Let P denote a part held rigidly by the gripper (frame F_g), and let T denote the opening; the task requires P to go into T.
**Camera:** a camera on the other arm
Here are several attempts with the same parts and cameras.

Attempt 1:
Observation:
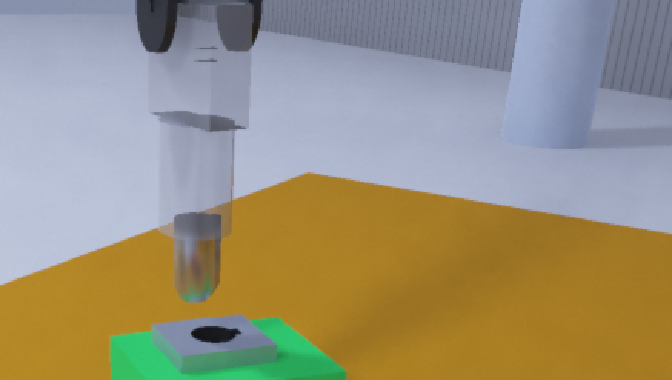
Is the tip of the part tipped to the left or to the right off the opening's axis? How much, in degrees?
1 degree right
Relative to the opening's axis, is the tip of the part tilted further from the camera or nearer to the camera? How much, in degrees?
0 degrees
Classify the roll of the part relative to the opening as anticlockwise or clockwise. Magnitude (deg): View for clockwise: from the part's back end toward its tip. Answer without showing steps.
9 degrees anticlockwise
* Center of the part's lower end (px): (193, 297)
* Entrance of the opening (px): (213, 334)
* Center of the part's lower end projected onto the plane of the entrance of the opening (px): (192, 336)

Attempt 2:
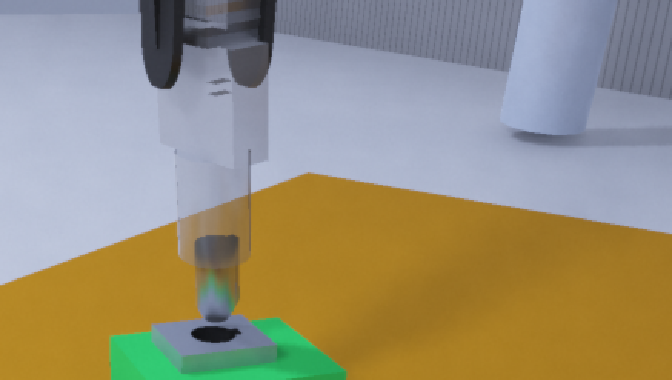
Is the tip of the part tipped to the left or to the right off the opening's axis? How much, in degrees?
4 degrees right
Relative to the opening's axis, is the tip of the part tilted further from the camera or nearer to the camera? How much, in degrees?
5 degrees further
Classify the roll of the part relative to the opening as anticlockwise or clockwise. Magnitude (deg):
16 degrees anticlockwise
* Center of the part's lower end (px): (216, 316)
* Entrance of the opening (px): (213, 334)
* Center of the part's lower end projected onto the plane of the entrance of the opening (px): (215, 328)

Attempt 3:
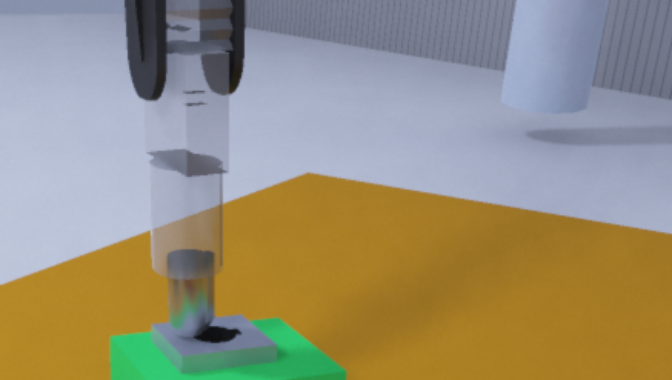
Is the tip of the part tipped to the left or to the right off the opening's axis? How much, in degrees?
3 degrees right
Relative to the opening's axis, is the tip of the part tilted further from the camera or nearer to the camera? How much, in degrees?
1 degree further
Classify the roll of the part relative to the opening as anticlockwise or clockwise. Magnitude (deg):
0 degrees
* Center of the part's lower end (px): (188, 331)
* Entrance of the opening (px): (213, 334)
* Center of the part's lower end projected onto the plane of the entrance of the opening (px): (188, 333)

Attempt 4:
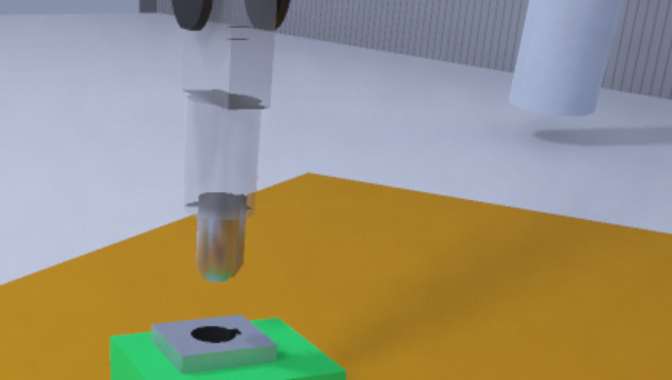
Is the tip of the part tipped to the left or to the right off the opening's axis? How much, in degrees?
0 degrees
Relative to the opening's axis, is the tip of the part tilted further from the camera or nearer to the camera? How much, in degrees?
0 degrees
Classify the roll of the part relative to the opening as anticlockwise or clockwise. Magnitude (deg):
0 degrees
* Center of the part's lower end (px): (215, 277)
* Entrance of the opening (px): (213, 334)
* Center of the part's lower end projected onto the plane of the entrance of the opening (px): (213, 334)

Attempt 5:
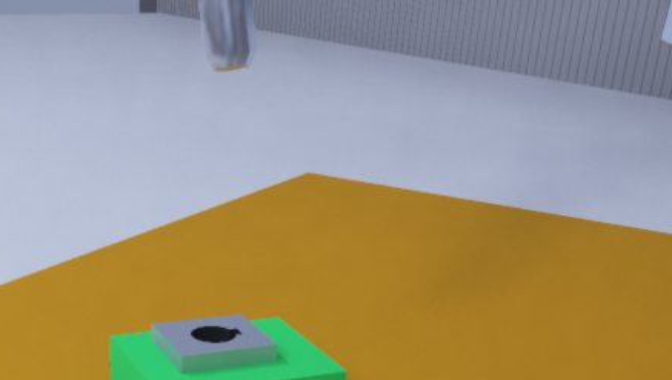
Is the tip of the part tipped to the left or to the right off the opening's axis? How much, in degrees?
10 degrees right
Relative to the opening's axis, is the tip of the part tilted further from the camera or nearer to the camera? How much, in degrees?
15 degrees nearer
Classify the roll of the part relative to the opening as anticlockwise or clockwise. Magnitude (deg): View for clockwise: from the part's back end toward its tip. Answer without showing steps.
12 degrees clockwise
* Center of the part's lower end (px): (229, 68)
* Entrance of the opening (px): (213, 334)
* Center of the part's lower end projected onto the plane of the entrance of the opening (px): (217, 337)

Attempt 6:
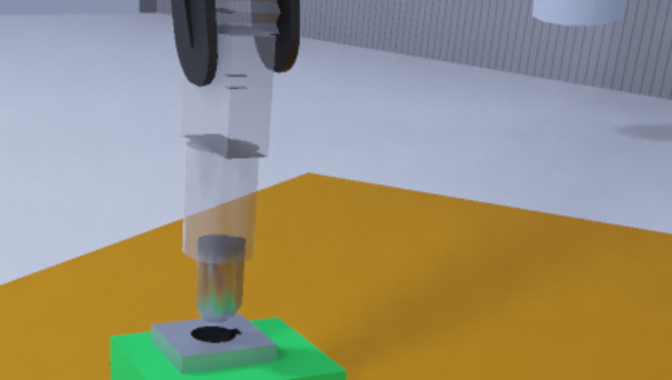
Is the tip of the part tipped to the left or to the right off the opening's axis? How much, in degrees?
0 degrees
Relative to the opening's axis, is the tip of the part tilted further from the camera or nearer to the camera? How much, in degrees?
0 degrees
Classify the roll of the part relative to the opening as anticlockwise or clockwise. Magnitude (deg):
0 degrees
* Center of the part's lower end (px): (215, 317)
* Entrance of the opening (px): (213, 334)
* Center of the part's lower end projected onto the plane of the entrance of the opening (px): (214, 334)

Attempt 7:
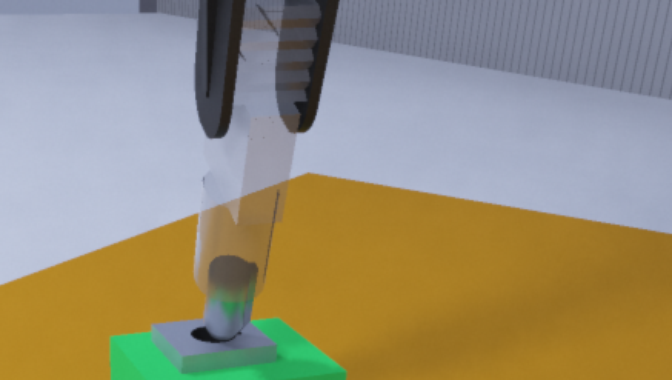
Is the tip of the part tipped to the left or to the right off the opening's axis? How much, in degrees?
3 degrees left
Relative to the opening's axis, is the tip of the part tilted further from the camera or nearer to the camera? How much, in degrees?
20 degrees further
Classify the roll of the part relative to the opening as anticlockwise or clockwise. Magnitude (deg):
6 degrees clockwise
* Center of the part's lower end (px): (221, 331)
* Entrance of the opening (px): (213, 334)
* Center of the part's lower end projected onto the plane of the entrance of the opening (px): (221, 336)

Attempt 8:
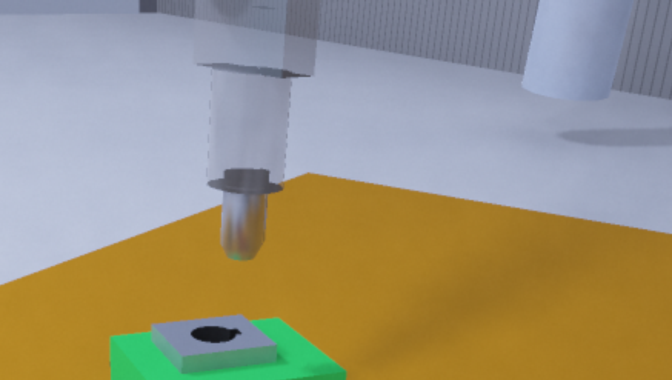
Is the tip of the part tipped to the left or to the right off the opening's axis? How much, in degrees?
0 degrees
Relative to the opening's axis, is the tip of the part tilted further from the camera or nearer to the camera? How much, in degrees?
1 degree nearer
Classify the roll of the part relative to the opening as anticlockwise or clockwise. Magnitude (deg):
20 degrees anticlockwise
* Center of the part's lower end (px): (240, 256)
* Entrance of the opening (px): (213, 334)
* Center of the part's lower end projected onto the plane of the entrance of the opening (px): (235, 342)
